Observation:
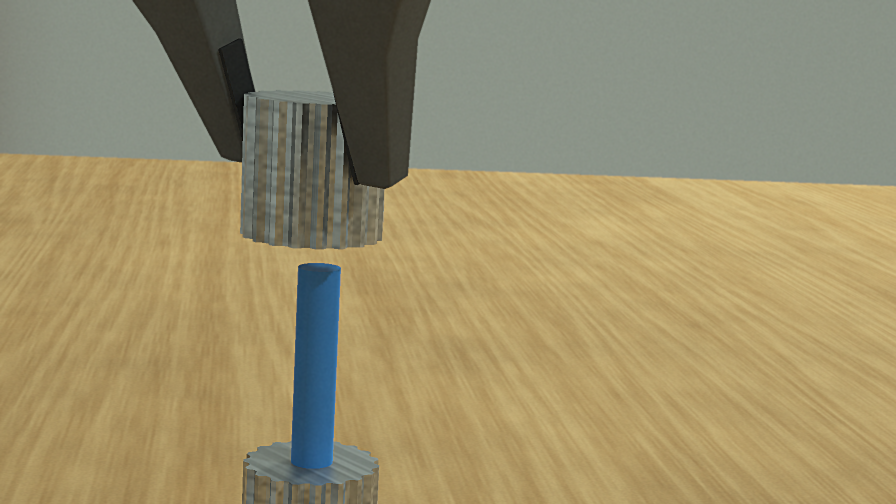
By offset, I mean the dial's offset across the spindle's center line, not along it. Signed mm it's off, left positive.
1 mm

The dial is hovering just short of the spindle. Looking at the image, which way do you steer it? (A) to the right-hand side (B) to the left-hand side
A

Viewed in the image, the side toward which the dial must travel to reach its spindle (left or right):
Right

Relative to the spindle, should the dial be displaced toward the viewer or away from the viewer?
Away from the viewer

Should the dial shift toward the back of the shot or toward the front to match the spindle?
Toward the back
